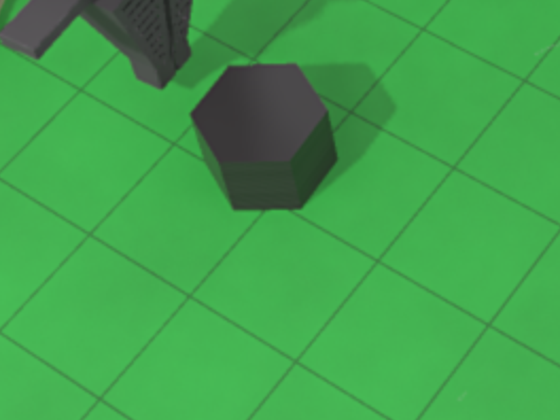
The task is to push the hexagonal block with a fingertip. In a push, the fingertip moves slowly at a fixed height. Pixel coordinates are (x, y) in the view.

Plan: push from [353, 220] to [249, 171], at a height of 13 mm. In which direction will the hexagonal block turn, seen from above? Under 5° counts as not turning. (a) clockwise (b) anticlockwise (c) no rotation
a
